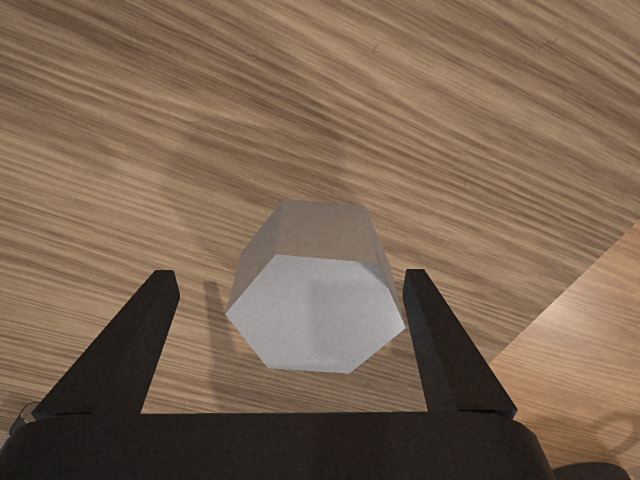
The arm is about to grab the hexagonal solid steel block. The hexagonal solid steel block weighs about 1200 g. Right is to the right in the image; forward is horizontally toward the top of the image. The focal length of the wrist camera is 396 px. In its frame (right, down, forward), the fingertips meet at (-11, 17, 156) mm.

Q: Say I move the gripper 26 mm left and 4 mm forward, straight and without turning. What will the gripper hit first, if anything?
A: The hexagonal solid steel block

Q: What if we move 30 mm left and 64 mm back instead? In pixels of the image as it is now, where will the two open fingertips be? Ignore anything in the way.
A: (141, 384) and (325, 383)

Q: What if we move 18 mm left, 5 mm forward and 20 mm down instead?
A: (146, 242) and (355, 241)

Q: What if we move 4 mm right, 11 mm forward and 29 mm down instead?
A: (200, 220) and (404, 219)
